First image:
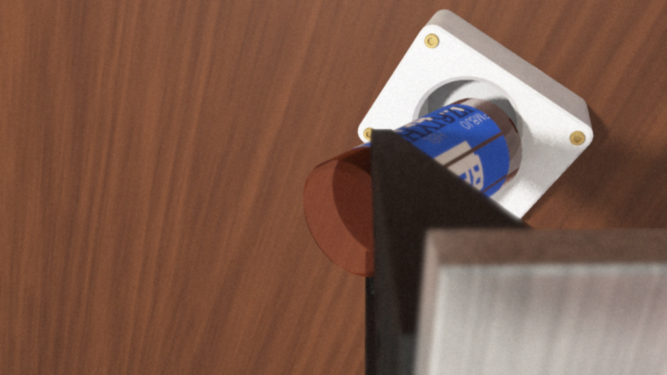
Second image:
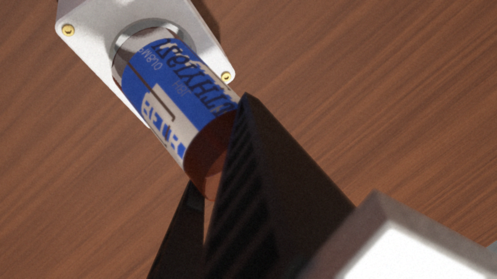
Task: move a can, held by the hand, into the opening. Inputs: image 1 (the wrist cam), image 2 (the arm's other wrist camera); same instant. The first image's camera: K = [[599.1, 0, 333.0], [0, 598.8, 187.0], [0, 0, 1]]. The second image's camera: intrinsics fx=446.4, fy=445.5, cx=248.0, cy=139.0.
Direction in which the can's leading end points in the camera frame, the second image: [-0.60, -0.64, 0.48]
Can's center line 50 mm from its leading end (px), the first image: (401, 189)
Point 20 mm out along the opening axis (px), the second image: (159, 78)

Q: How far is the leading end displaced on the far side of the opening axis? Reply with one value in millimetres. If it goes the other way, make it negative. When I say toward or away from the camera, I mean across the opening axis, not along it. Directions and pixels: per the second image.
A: -5

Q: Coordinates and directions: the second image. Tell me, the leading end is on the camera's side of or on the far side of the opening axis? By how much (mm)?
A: Camera's side, 5 mm
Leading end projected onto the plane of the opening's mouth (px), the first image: (480, 136)
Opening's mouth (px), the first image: (465, 129)
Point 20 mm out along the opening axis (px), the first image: (459, 148)

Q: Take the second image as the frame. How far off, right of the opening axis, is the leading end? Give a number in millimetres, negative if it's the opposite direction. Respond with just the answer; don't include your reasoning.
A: -4
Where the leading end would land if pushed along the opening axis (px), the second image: (144, 51)
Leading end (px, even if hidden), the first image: (478, 144)
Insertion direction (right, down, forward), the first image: [0.29, -0.43, 0.85]
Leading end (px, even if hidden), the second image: (146, 59)
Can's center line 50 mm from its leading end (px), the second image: (204, 125)
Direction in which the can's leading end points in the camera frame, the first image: [0.67, -0.34, 0.66]

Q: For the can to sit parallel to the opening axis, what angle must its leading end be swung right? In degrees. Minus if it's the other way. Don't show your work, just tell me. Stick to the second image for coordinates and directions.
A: 20

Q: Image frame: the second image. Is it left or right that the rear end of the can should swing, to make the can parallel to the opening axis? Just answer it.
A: Left

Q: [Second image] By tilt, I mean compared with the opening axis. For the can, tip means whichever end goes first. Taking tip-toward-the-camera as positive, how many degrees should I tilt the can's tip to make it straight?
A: -15 degrees

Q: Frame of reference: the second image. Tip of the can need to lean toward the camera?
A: No
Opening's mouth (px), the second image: (154, 59)
